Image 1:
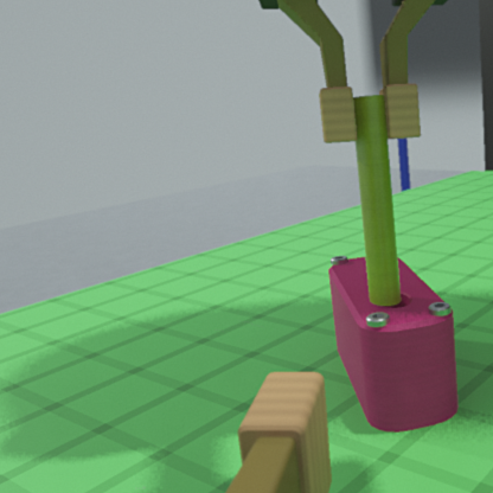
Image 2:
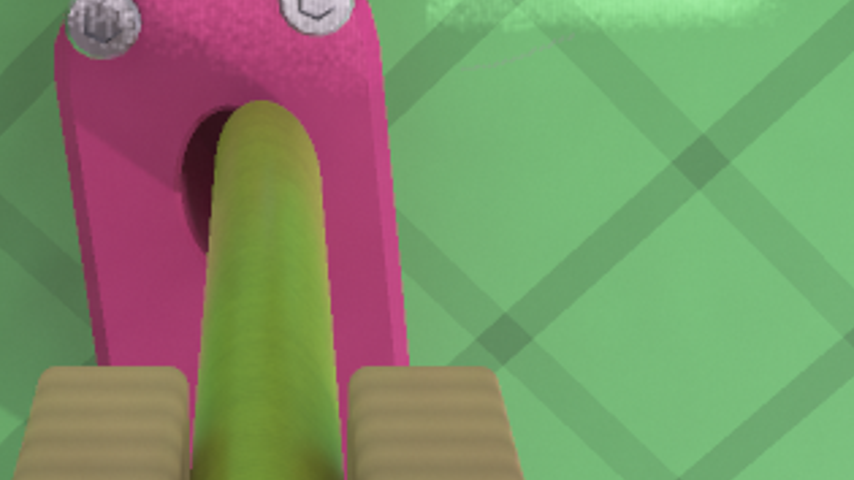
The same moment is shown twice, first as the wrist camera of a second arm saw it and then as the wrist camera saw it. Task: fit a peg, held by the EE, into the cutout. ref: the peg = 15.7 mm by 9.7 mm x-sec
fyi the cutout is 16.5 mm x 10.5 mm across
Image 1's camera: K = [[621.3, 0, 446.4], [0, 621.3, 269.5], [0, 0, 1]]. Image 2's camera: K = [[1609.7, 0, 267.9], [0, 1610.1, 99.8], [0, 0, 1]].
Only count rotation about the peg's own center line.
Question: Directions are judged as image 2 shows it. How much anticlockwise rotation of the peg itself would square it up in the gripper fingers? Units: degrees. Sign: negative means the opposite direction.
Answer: -7.9
